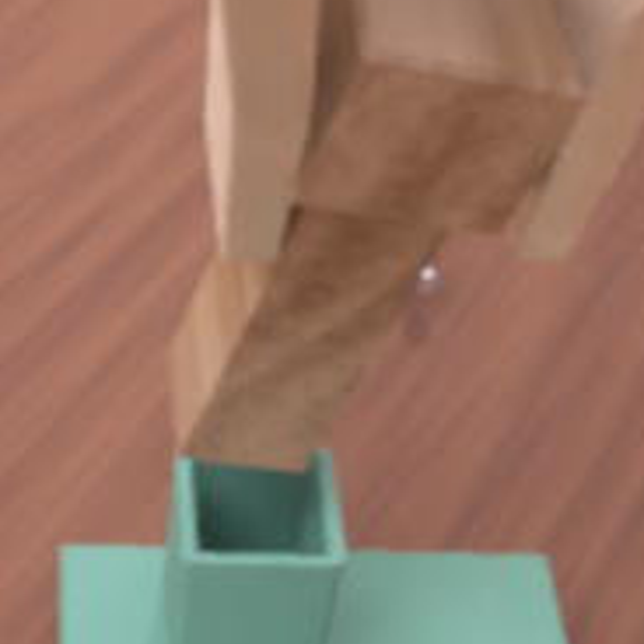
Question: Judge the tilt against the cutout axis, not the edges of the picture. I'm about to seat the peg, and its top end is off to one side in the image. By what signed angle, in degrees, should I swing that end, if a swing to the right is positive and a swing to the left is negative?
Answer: -13.3°
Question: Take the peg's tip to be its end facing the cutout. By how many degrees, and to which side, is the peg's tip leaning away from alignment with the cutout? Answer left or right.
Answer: 13.3 degrees, left
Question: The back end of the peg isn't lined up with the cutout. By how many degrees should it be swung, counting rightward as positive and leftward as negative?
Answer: -13.3°
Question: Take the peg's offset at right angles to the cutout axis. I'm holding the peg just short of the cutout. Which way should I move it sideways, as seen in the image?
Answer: Right.
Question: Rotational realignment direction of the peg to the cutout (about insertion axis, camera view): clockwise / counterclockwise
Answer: clockwise
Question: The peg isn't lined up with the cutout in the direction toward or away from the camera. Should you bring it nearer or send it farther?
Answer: Nearer
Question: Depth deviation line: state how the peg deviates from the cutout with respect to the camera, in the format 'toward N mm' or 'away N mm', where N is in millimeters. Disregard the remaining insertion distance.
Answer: away 3 mm
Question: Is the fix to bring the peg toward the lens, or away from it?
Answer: Toward the lens, 3 mm.
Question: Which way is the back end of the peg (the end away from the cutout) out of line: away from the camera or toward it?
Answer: Toward it
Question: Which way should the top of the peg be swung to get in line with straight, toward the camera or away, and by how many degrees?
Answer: Away from the camera, 5.2°
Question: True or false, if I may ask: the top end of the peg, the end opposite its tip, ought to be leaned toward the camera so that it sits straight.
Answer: False
